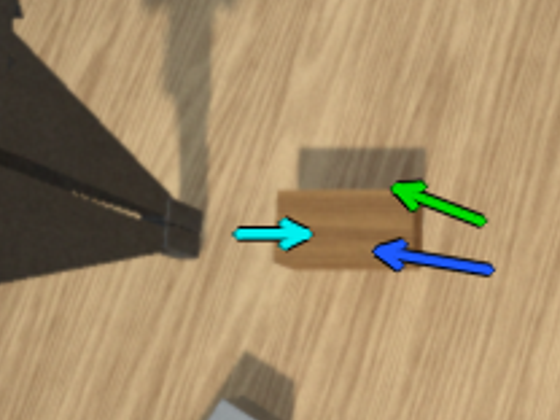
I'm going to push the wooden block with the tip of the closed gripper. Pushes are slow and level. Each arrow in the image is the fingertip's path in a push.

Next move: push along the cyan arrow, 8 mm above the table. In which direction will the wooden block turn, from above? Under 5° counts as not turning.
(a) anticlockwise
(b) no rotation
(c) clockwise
b
